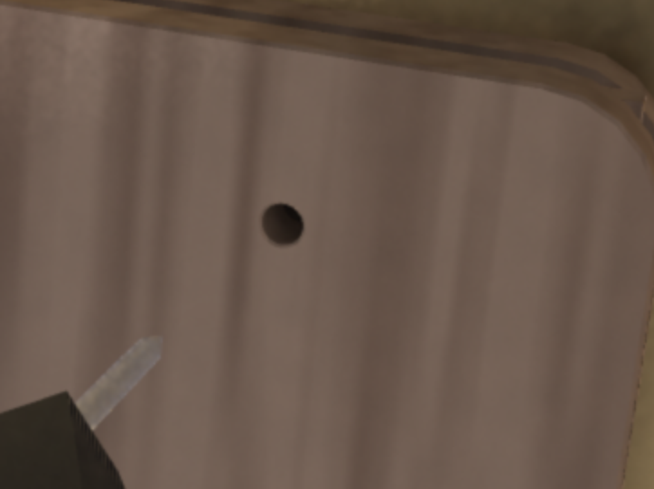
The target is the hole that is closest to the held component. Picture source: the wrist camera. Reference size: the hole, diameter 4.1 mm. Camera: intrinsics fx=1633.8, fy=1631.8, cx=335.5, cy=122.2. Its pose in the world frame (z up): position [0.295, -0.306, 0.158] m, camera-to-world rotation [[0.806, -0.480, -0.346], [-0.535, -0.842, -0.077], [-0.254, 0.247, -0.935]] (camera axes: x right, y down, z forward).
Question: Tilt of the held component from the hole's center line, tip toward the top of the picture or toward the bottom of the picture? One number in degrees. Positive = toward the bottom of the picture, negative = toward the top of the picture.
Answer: 4

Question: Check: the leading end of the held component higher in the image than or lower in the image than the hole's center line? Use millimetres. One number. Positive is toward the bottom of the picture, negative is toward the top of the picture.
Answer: -6.9

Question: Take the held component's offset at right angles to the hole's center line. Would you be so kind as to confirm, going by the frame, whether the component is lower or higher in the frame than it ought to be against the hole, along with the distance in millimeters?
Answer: Higher, 6.9 mm

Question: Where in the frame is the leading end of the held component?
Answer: (160, 338)

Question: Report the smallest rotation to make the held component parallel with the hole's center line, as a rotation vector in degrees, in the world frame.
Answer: [2, -5, 0]

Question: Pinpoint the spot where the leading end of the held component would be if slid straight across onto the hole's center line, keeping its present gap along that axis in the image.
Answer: (93, 426)

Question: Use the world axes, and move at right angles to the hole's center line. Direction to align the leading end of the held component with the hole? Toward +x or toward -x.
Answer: -x

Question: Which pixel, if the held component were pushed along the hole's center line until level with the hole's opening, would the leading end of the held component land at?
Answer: (333, 157)

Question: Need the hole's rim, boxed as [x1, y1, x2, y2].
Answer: [261, 204, 302, 245]

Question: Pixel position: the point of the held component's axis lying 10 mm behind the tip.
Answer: (111, 388)

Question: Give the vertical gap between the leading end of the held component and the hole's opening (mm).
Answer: 44.8

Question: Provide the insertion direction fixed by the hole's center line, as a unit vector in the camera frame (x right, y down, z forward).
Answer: [0.25, -0.25, 0.94]

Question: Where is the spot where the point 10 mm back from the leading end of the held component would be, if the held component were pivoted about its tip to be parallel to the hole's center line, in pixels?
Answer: (101, 399)

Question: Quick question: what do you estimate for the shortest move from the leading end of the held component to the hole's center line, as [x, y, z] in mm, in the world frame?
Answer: [-8.0, -3.0, 0.0]

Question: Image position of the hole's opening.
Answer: (281, 224)

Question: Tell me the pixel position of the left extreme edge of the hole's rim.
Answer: (261, 223)

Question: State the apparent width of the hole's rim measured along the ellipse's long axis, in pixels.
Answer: 43

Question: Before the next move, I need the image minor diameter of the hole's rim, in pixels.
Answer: 39

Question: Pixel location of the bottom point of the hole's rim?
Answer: (281, 245)

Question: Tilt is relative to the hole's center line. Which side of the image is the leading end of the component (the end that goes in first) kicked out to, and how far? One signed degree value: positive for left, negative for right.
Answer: 4°
